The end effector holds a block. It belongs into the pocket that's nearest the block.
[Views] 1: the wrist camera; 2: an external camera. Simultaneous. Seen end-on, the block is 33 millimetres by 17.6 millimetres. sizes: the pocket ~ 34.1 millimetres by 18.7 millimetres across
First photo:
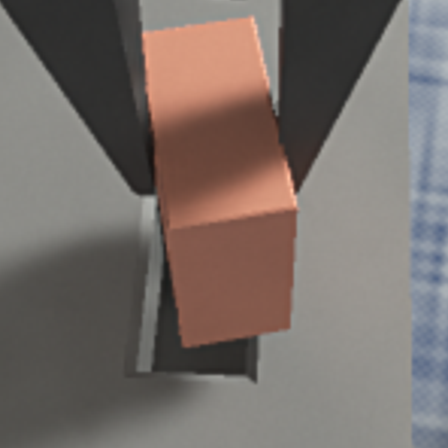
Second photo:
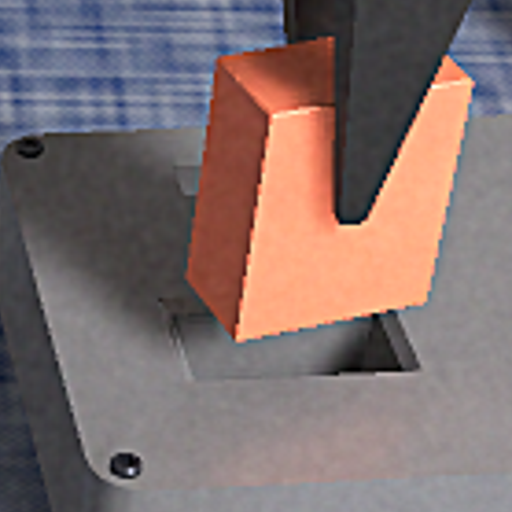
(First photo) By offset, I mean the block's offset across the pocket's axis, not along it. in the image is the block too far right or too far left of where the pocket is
too far right

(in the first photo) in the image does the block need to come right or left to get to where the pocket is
left

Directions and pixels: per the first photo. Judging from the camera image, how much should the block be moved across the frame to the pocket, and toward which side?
4 mm toward the left

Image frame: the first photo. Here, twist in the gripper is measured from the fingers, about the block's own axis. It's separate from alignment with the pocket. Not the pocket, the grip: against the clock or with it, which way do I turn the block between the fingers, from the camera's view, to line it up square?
with

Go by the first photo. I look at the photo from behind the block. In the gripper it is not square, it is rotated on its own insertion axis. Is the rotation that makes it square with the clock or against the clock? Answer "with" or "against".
with

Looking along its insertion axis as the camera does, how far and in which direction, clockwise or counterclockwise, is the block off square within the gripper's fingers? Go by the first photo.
It's 10° counterclockwise off square in the fingers.

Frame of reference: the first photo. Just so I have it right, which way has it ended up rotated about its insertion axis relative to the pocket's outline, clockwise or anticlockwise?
Anticlockwise

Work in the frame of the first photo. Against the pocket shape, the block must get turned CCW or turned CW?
CW

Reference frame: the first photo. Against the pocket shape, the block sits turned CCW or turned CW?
CCW
